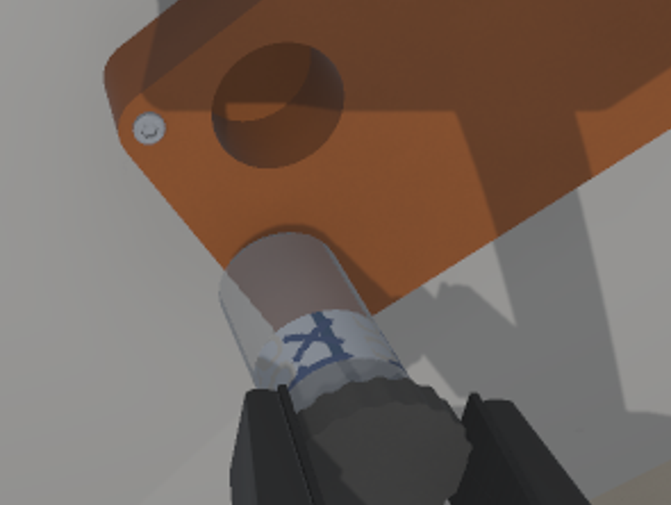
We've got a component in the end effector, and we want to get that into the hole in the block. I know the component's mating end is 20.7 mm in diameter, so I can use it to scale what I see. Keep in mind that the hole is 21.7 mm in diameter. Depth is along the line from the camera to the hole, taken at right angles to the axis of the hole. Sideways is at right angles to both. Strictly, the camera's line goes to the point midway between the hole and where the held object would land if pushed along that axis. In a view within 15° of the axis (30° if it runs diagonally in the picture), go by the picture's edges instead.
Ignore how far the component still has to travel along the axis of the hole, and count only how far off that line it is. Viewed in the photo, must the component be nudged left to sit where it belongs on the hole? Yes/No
No
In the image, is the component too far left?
Yes
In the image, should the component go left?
No
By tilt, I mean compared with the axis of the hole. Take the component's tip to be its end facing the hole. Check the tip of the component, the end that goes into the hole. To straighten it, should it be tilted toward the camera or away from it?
Away from it
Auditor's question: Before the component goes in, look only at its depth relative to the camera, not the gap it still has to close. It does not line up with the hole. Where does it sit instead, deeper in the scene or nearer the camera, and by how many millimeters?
Deeper in the scene, 25 mm
